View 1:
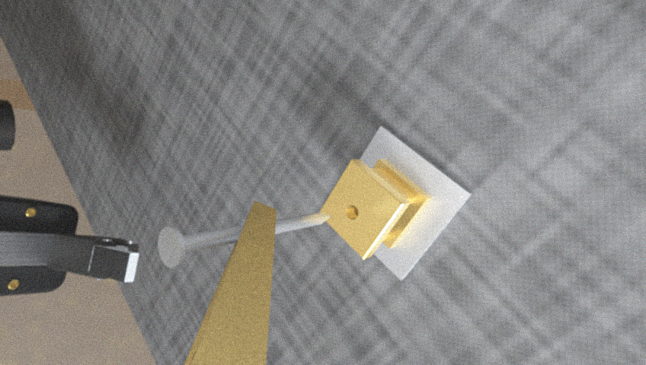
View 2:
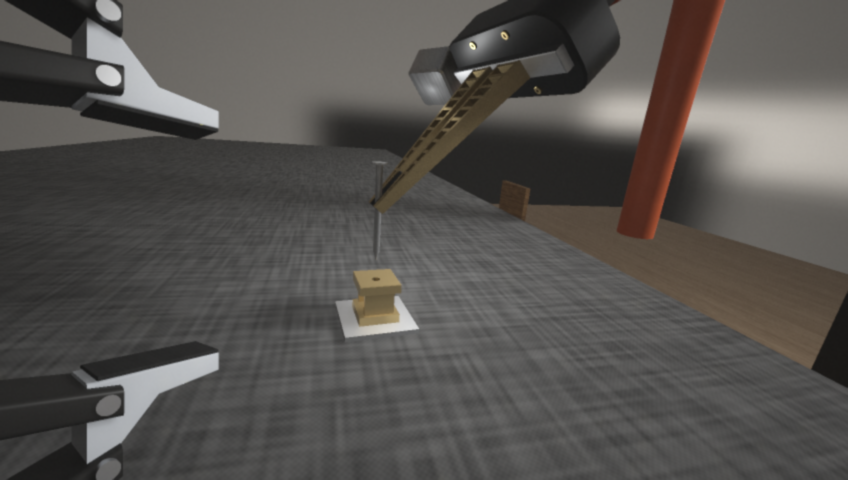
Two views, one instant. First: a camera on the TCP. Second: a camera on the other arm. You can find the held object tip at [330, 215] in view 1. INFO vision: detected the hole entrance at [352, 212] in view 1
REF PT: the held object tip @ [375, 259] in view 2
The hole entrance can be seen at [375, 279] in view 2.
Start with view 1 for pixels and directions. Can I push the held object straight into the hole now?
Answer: Yes. It's lined up and straight, so slide it straight in.
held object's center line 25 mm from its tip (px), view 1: [279, 225]
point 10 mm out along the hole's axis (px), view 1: [336, 215]
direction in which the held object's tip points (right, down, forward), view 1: [0.60, -0.05, 0.80]
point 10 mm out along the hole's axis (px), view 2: [376, 264]
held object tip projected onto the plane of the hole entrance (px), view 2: [375, 279]
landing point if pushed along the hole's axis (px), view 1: [351, 211]
